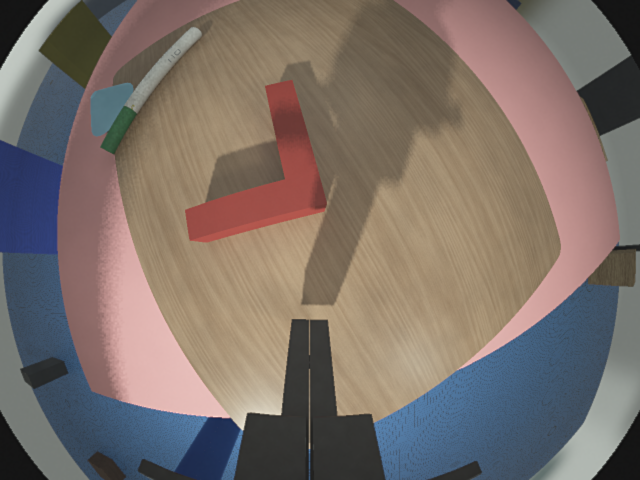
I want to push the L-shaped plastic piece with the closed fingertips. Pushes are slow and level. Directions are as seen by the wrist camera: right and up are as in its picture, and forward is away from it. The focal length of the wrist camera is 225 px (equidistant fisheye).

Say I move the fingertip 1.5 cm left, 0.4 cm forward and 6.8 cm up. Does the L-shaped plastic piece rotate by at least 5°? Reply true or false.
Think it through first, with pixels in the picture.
The push goes from (309, 327) to (281, 199).
In the picture, it goes mostly up.
The center of mass is at (271, 171).
The push's line passes through the center of mass.
Pushing up, through the center of mass, slides it with almost no turn.
Answer: false

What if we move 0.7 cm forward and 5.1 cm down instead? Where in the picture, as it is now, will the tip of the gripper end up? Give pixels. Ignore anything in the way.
(311, 391)
